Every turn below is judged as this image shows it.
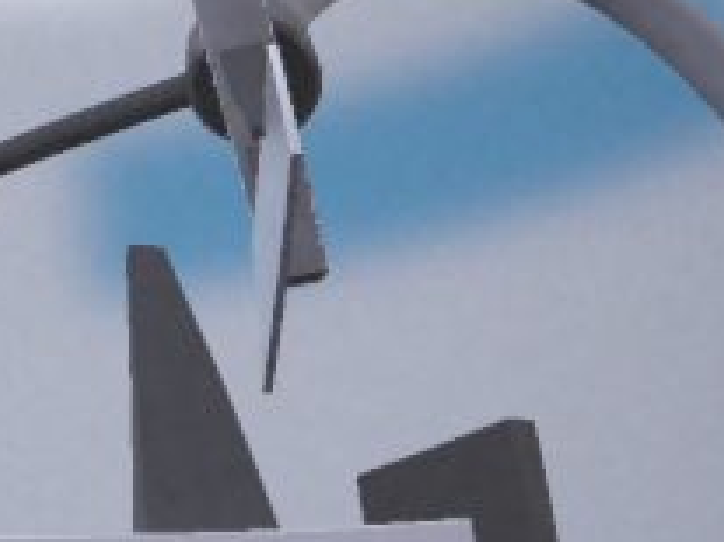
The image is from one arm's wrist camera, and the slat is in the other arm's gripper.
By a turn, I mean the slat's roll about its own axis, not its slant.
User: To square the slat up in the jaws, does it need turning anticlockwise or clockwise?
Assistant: anticlockwise
